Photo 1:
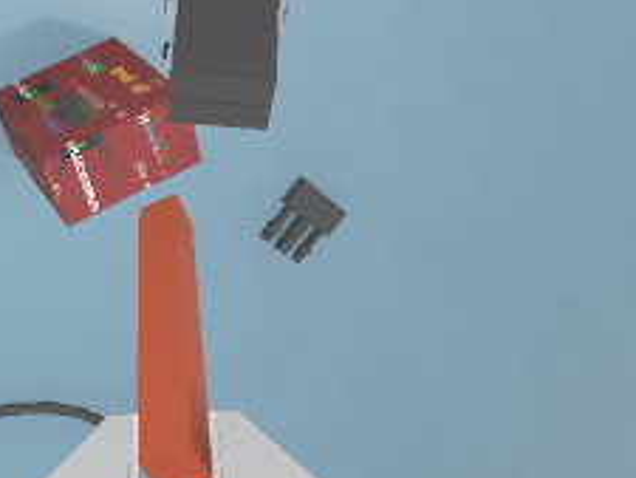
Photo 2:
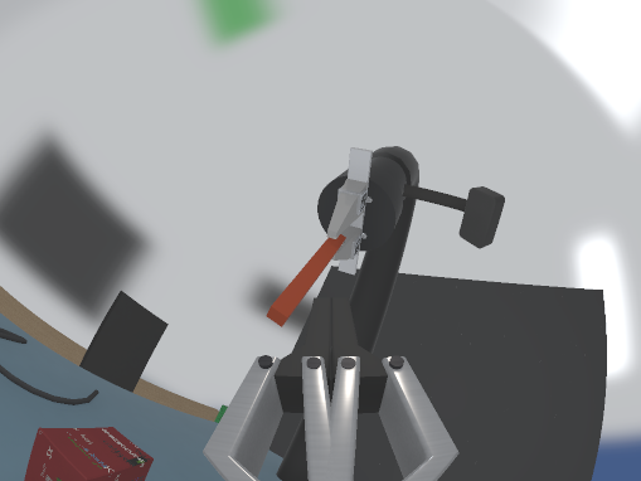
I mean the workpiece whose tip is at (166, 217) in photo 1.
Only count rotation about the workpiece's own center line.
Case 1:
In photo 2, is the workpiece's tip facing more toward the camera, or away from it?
toward
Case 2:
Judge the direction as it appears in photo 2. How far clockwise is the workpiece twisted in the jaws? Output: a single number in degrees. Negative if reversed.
+22
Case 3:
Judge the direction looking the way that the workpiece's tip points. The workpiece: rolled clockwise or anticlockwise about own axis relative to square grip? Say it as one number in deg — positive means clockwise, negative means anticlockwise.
-22
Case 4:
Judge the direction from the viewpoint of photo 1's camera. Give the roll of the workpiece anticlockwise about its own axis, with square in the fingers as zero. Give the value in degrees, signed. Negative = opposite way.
+22
